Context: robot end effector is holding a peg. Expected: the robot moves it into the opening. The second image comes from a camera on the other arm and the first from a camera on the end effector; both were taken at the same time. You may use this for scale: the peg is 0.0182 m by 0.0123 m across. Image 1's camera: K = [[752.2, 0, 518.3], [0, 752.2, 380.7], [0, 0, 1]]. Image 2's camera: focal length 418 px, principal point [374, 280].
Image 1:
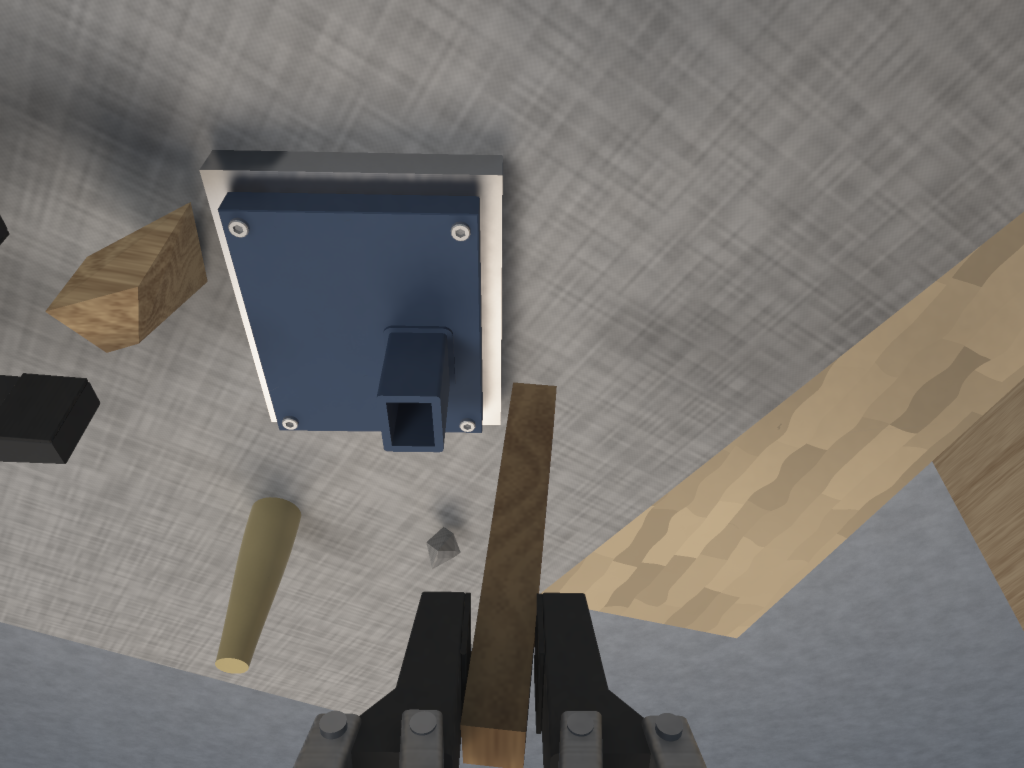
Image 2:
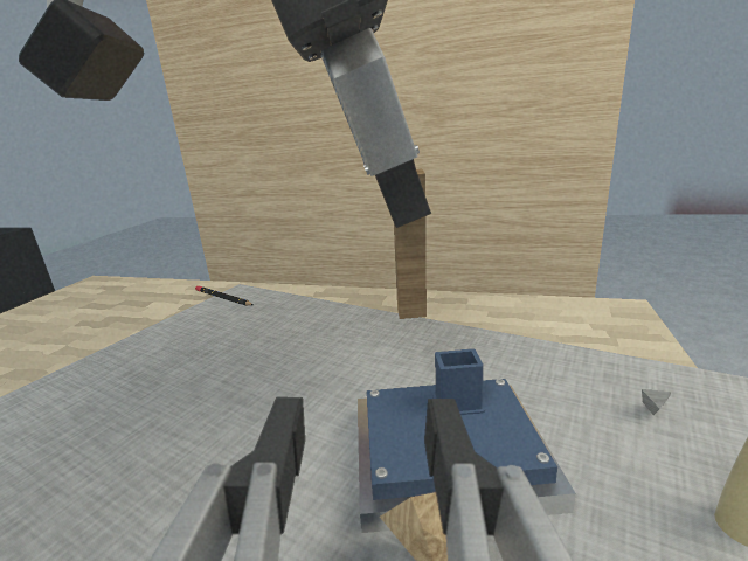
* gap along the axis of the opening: 14 mm
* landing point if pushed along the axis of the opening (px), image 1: [532, 373]
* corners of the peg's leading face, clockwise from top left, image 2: [397, 309], [423, 307], [426, 316], [399, 319]
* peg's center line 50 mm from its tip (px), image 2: [409, 245]
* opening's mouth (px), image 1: [411, 425]
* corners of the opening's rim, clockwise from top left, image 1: [385, 402], [431, 402], [434, 446], [391, 446]
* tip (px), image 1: [533, 407]
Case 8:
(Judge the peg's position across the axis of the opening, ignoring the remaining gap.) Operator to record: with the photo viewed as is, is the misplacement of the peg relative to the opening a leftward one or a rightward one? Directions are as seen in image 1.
Rightward
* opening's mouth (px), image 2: [458, 358]
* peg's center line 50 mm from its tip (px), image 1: [516, 552]
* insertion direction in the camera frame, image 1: [0.00, -0.68, 0.74]
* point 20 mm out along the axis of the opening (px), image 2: [458, 329]
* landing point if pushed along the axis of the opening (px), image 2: [412, 331]
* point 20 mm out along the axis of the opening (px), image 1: [404, 472]
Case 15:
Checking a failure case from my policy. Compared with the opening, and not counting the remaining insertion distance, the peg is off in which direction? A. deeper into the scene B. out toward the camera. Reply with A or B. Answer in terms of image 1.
B
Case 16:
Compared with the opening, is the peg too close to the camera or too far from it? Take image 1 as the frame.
Too close
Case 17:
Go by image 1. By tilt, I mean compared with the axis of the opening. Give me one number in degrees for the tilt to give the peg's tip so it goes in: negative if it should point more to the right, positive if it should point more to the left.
+5.8°
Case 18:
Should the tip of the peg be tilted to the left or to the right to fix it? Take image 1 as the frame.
The tip should be tilted to the left.
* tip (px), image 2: [411, 313]
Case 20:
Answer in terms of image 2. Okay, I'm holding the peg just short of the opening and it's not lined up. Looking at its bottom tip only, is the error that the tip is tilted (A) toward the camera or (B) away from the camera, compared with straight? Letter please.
B
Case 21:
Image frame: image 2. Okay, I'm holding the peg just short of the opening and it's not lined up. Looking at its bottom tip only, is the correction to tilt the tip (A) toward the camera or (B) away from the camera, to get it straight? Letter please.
A
